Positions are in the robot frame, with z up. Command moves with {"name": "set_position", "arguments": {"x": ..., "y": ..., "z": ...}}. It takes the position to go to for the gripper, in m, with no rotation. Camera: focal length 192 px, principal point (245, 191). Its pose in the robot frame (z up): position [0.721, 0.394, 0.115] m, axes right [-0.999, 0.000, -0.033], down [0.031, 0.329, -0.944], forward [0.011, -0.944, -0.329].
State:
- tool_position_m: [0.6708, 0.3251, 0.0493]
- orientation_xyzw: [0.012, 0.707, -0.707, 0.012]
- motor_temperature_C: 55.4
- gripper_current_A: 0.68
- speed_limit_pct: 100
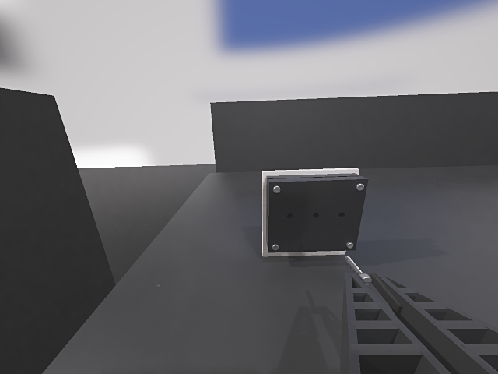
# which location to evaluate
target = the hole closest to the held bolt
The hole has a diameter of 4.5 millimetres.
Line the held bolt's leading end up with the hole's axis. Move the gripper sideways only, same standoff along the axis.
{"name": "set_position", "arguments": {"x": 0.6708, "y": 0.3251, "z": 0.0504}}

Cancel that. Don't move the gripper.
{"name": "set_position", "arguments": {"x": 0.6708, "y": 0.3251, "z": 0.0493}}
